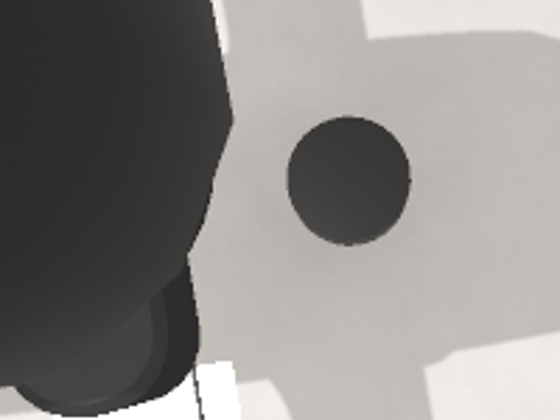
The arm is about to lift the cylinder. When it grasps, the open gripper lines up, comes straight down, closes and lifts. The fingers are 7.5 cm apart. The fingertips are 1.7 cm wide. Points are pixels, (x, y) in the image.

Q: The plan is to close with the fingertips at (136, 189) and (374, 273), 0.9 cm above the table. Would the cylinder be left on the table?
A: Yes
